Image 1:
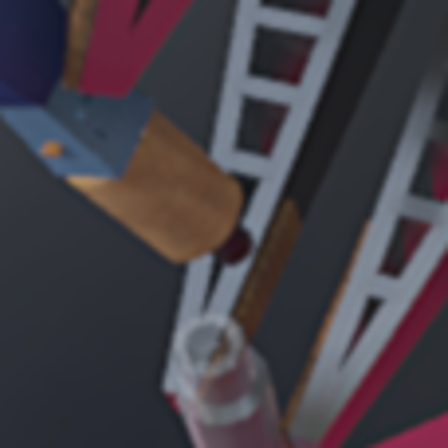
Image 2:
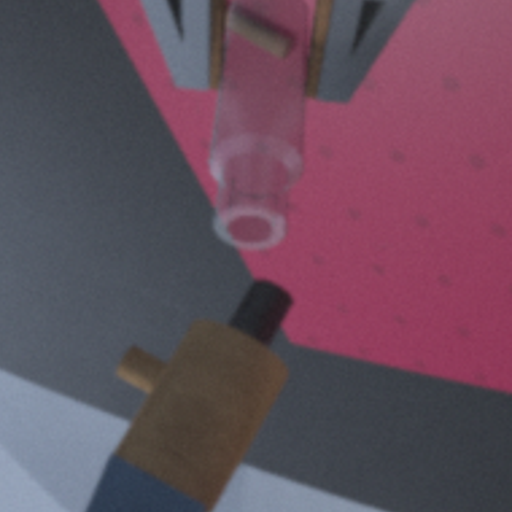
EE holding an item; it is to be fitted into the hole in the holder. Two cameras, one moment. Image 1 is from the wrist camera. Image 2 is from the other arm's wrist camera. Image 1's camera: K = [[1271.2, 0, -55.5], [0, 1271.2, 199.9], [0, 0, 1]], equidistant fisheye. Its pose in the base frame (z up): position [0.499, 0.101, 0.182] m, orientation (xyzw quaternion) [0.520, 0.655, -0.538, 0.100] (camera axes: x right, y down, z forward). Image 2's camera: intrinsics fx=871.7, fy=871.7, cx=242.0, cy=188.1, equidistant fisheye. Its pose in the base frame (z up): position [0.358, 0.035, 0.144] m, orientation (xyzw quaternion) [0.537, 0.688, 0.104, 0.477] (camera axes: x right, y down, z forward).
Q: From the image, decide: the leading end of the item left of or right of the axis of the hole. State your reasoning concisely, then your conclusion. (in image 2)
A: Tip at (273, 291), hole at (250, 230)
Gap along the axis ≈ 12.0 mm
Pushed straight in, it lands at (279, 198)
Its miss has a component of 26.8 px right
Scale that way ≈ 8.98 px/mm
Offset = 26.8 / 8.98 = 3.0 mm
Final answer: right
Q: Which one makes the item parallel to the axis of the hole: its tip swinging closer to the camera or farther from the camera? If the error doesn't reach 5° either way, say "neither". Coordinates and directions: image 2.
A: farther
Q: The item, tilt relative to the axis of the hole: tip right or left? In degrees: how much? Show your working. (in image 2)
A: Tip at (273, 291)
20 mm back along its center line: (174, 463)
If it were straight, that would be at (260, 478)
The difference has a component of 88.8 px left
At about 11.01 px/mm, that's 88.8 / 11.01 = 8.1 mm
Its tail end leans asin(8.1 / 20) = 24° that way, so its tip points right
Final answer: right, 24°
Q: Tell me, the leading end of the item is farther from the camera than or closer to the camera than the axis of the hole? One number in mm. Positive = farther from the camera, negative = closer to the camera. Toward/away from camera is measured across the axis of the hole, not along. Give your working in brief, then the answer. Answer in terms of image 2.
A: Image 2: tip at (273, 291), hole at (250, 230)
Image 1: tip at (237, 248), hole at (209, 342)
Let g be the gap along the axis, d the offset away from image 2's camera, and s the offset to the right in image 2
s ≈ 3.0 mm
In image 2 it looks 5.9 mm out along the axis: 0.8 g + 0.6 d - 0.01 s = 5.9
In image 1 it looks 8.6 mm out along the axis: 0.52 g - 0.65 d - 0.55 s = 8.6
Solving: g = 12.0 mm, d = -6.1 mm
Final answer: -6.1
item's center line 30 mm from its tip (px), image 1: (55, 98)
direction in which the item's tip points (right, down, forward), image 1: [0.71, 0.49, 0.51]
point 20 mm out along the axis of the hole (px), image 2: (236, 387)
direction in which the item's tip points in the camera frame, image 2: [0.48, -0.76, 0.44]
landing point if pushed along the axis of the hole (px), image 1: (253, 306)
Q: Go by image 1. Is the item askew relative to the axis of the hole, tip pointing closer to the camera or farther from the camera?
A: closer
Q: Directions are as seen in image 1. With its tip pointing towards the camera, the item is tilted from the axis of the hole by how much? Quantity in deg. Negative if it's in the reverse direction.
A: 8
